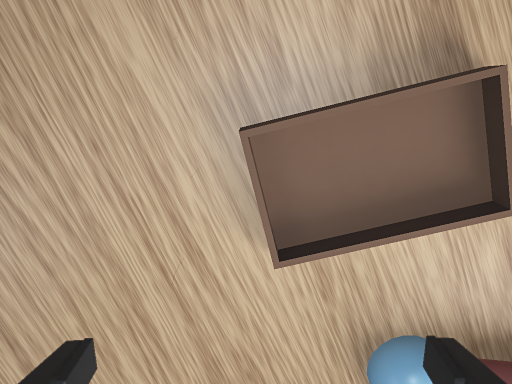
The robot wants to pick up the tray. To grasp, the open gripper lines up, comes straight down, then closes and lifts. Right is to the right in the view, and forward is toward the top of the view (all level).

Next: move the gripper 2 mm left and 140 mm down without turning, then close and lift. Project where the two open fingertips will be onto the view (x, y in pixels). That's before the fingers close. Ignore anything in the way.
(187, 195) and (323, 194)

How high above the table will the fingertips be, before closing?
8 mm

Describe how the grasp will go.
It's held firmly, and lifts cleanly.

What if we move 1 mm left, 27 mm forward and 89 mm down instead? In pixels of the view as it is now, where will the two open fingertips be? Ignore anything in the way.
(165, 171) and (345, 169)

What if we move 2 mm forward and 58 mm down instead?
(155, 248) and (362, 246)

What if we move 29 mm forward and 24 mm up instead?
(19, 302) and (503, 298)
